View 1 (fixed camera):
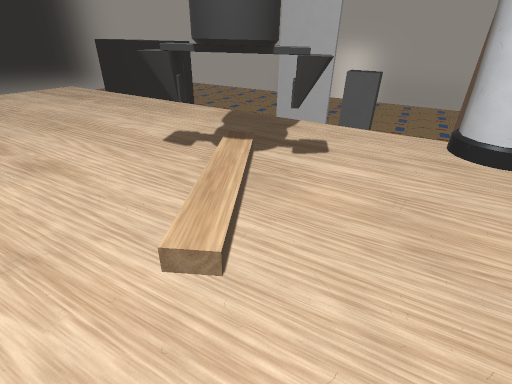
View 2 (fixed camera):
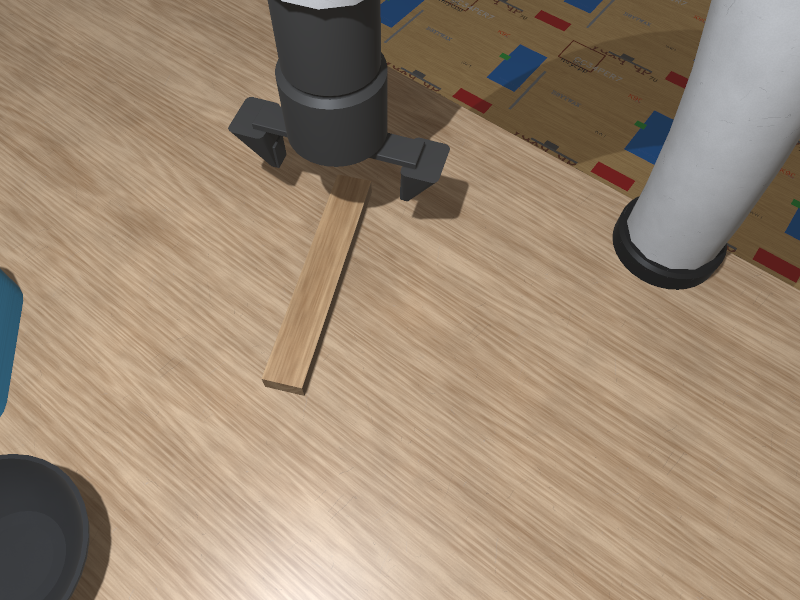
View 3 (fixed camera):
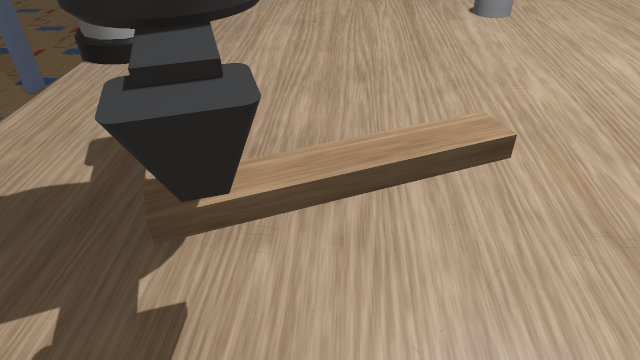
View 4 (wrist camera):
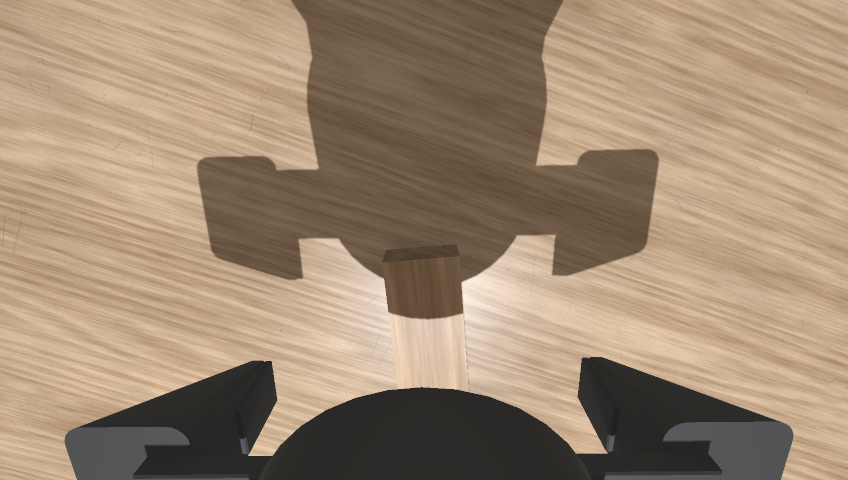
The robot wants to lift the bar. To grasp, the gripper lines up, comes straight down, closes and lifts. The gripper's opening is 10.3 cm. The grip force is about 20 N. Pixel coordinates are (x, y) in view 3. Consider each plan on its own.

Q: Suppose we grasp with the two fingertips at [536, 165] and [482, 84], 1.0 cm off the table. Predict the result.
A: A finger catches its edge, and pushes it aside.

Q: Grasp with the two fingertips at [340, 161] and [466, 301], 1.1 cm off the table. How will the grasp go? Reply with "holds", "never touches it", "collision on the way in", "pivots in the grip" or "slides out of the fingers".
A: collision on the way in

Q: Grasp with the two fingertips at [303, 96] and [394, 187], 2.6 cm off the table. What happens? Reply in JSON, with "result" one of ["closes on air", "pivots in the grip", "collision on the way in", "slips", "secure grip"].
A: {"result": "closes on air"}
